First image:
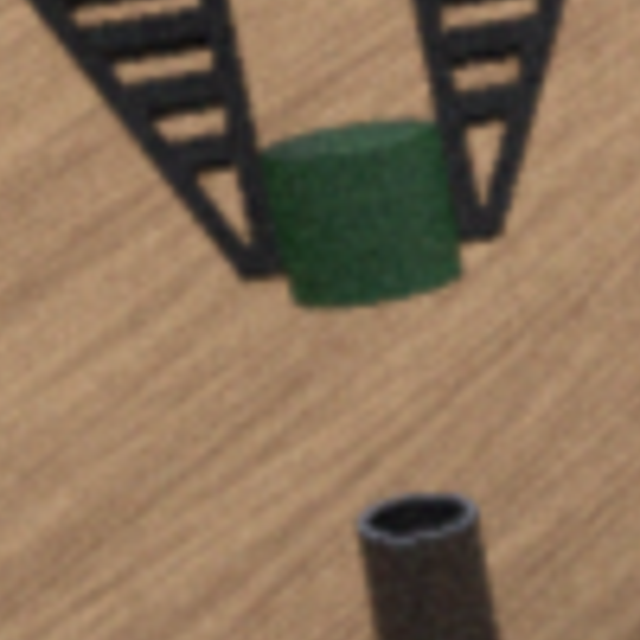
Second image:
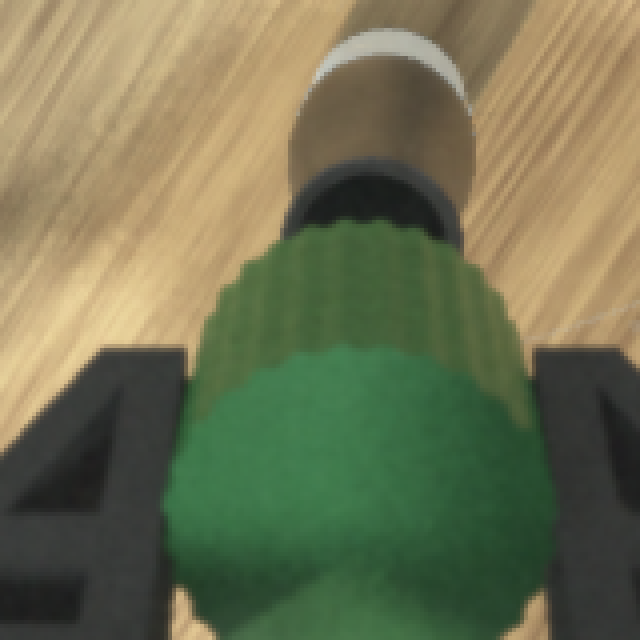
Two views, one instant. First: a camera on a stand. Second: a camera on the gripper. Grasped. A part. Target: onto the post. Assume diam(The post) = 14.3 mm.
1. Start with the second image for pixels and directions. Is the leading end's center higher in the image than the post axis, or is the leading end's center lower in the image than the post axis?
Lower

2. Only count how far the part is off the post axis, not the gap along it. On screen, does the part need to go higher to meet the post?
Yes

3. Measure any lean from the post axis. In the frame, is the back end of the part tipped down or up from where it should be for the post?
down

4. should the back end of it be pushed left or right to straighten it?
left
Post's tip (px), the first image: (416, 515)
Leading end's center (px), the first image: (378, 288)
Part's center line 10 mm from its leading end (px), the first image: (360, 200)
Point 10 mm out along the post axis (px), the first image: (403, 434)
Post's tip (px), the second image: (371, 249)
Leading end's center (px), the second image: (360, 374)
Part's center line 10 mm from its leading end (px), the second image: (360, 457)
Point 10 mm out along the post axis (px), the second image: (368, 280)
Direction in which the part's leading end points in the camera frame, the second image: [0.00, -0.23, 0.97]
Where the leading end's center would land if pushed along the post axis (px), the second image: (371, 270)
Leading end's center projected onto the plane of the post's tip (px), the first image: (415, 510)

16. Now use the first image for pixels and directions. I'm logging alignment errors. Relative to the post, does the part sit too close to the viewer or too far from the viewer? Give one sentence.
It sits too far from the viewer.

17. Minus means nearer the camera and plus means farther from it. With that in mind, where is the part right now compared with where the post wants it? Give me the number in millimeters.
+1.6 mm
